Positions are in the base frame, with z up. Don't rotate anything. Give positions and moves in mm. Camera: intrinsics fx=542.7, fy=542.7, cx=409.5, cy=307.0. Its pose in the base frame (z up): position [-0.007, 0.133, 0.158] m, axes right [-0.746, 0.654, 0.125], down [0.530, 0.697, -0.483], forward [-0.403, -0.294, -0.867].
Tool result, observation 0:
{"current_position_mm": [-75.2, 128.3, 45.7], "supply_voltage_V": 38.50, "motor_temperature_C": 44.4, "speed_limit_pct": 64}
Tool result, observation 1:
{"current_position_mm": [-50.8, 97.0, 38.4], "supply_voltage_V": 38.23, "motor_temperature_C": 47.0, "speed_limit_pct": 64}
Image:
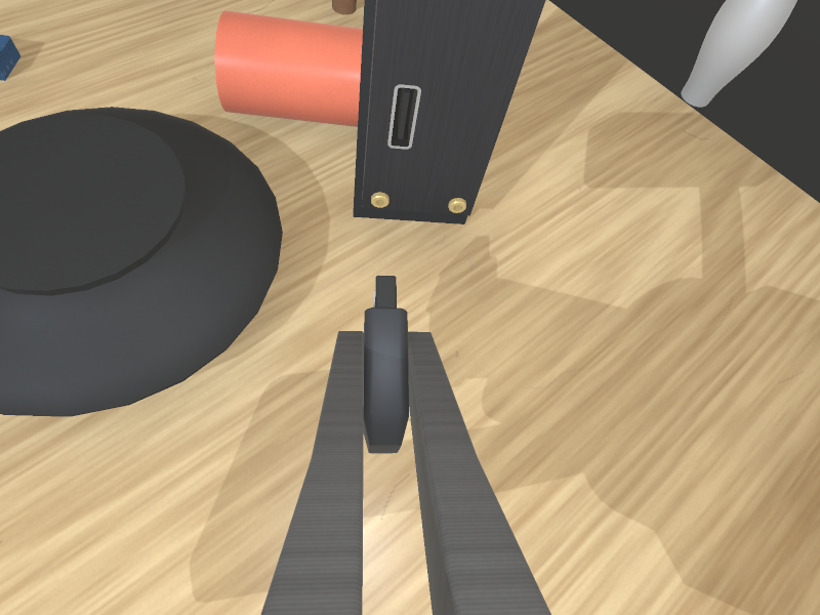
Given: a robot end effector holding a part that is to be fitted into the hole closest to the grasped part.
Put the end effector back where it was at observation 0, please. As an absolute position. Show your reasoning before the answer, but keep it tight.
Now at [-50.8, 97.0, 38.4]
Move by [-24.4, 31.3, 7.3]
x: -50.8 - 24.4 = -75.2
y: 97.0 + 31.3 = 128.3
z: 38.4 + 7.3 = 45.7
=> [-75.2, 128.3, 45.7]

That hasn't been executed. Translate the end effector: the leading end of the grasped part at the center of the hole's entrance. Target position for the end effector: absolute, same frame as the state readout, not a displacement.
[-82.3, 65.2, 54.1]
